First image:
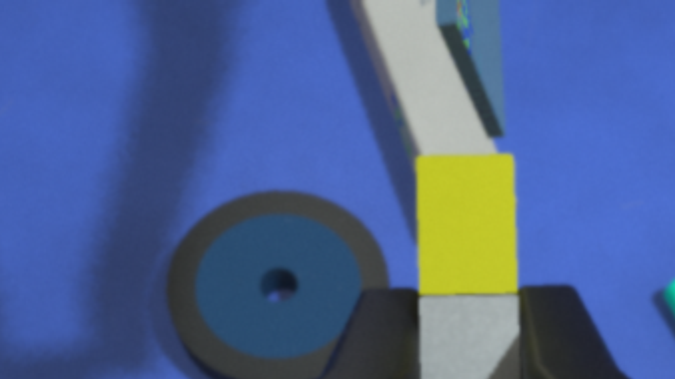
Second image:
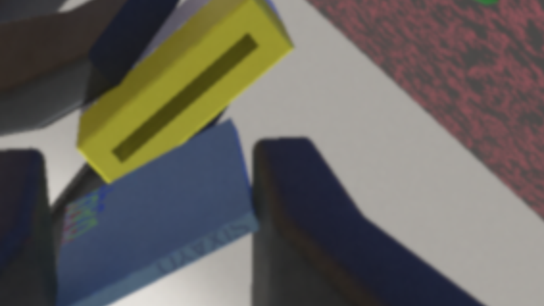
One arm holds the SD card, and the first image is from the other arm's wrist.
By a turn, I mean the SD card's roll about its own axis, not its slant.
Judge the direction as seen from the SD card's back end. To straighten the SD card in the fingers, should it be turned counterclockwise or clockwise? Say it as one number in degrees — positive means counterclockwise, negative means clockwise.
-27
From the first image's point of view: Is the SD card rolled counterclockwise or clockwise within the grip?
Clockwise
